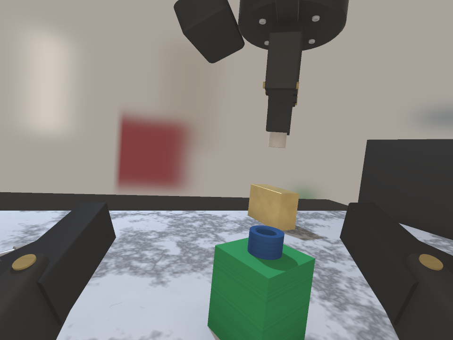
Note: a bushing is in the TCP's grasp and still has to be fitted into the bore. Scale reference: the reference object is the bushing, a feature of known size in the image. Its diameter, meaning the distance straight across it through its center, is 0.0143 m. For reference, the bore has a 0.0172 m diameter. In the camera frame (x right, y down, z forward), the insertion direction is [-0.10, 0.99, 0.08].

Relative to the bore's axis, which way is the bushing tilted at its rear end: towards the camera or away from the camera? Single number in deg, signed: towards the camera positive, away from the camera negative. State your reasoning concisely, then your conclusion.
If it were straight, the bushing would be seen about 92° from end-on
It's seen about 92° from end-on
Its rear end leans 92 - 92 = 0°
=> 0
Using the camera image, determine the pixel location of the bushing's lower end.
(276, 147)
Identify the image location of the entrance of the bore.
(266, 231)
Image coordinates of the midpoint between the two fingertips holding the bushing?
(278, 133)
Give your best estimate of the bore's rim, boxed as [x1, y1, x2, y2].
[256, 227, 277, 234]
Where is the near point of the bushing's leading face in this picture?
(276, 147)
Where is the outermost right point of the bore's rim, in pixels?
(277, 232)
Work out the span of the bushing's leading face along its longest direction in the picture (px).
18 px
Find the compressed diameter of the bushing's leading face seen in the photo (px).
0 px
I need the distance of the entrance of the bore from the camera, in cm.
20.6 cm
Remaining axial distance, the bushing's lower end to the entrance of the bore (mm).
70.6 mm
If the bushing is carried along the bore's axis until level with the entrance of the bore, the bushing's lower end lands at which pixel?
(266, 231)
